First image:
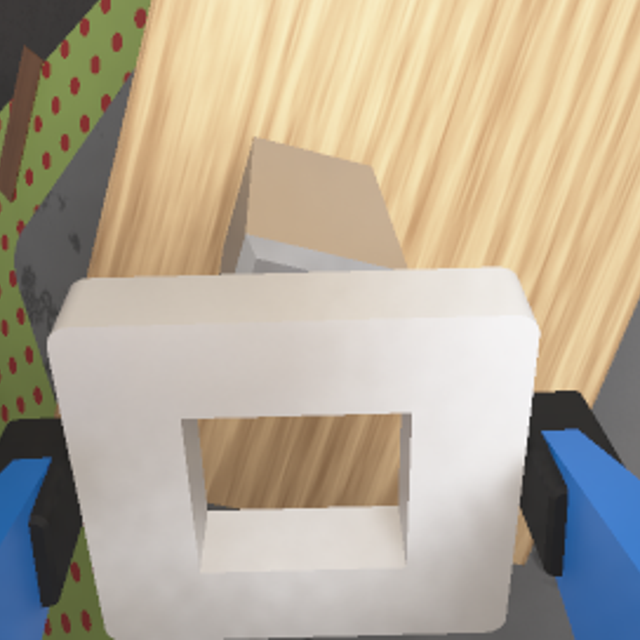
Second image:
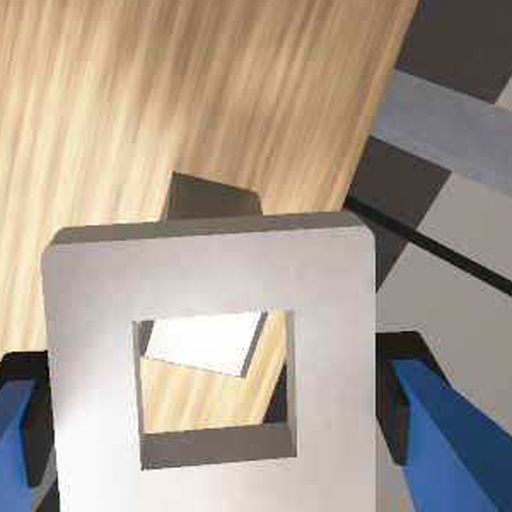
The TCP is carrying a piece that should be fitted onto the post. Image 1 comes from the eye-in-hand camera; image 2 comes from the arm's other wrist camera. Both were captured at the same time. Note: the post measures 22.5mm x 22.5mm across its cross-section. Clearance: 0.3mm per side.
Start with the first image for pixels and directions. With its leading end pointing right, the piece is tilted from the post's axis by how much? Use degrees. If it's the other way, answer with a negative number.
+2
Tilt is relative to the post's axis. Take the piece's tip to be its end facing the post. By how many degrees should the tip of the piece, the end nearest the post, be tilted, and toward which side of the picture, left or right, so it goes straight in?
2° to the left
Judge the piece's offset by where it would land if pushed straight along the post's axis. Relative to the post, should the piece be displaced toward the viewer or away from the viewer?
Toward the viewer
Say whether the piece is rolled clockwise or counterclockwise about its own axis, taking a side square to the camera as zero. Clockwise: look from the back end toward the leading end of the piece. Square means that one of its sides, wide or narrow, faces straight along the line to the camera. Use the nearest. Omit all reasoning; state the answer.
counterclockwise
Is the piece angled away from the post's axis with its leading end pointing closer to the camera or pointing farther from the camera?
closer
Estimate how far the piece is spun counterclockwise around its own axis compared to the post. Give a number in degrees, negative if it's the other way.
+18
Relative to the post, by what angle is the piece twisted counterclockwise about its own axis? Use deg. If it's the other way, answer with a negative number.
+18
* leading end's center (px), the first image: (300, 438)
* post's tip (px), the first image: (306, 335)
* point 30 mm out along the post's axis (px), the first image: (318, 516)
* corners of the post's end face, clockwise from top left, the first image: (256, 258), (393, 290), (352, 408), (220, 379)
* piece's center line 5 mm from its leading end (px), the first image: (299, 475)
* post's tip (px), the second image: (205, 325)
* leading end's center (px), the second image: (213, 360)
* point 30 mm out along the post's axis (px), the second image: (207, 470)
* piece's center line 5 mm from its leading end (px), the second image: (215, 379)
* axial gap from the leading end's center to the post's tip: 14 mm
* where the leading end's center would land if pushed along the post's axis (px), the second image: (212, 305)
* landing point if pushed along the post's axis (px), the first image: (296, 363)
